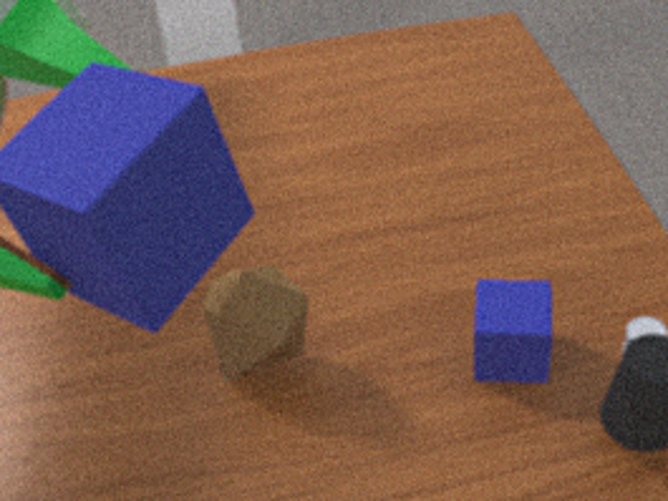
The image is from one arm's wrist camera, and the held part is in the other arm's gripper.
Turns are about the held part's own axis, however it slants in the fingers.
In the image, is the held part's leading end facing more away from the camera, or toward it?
Toward
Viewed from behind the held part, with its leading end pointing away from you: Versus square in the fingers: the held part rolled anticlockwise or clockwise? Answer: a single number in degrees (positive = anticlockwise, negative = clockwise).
15
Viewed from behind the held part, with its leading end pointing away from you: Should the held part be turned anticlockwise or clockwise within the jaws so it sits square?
Clockwise
